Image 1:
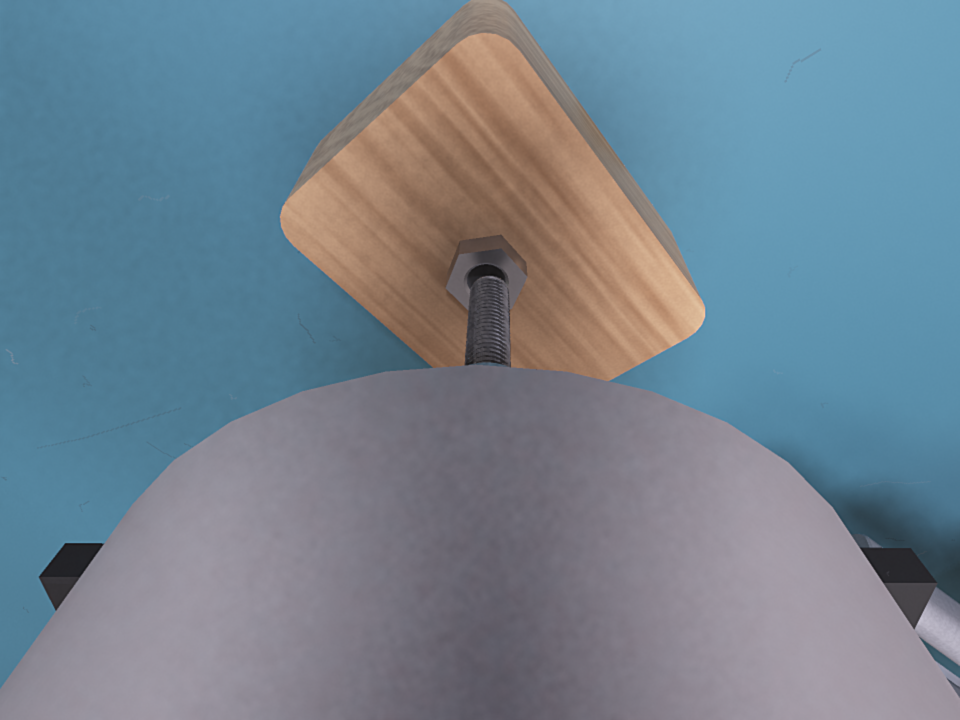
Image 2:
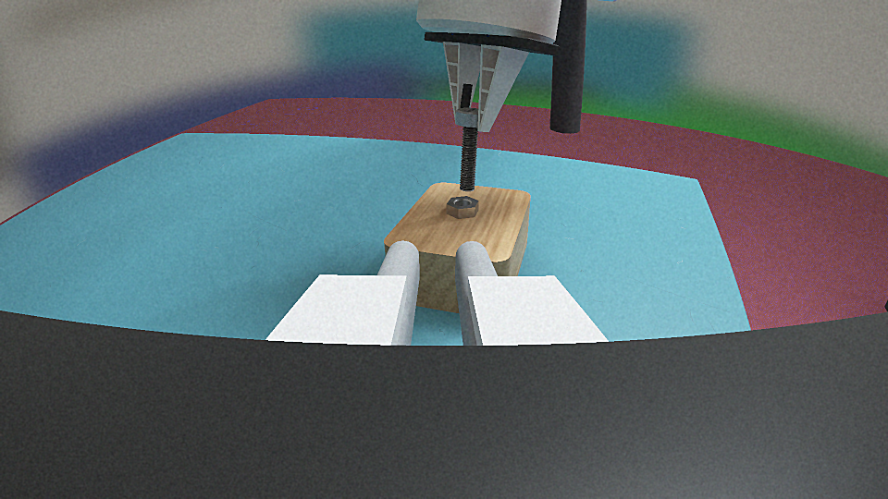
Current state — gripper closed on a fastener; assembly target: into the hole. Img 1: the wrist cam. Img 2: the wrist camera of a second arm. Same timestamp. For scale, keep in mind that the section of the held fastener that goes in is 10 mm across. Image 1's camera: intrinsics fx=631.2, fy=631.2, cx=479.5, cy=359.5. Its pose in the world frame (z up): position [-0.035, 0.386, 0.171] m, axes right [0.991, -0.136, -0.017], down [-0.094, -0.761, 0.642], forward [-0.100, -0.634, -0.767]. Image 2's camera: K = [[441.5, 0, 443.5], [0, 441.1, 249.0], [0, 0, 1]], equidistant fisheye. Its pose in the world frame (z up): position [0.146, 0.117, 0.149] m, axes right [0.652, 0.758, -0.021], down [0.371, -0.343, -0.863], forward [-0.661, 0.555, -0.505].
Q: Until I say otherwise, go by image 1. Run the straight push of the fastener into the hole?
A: Not yet. Swing the fastener's back end 4.3° further from the camera, pivoting on its tip. Move the fastener 0.09 cm to the left and 0.28 cm further from the camera. Then push it straight in.
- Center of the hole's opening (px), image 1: (486, 282)
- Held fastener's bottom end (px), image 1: (489, 292)
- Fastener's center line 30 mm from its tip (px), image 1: (487, 362)
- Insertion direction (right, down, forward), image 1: [0.02, -0.64, 0.77]
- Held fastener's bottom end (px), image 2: (467, 189)
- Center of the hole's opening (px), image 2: (462, 202)
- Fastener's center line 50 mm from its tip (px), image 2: (471, 113)
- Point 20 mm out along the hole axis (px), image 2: (462, 173)
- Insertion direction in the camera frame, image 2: [0.02, 0.86, 0.50]
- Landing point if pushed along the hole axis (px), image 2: (466, 201)
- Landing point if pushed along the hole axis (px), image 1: (489, 273)
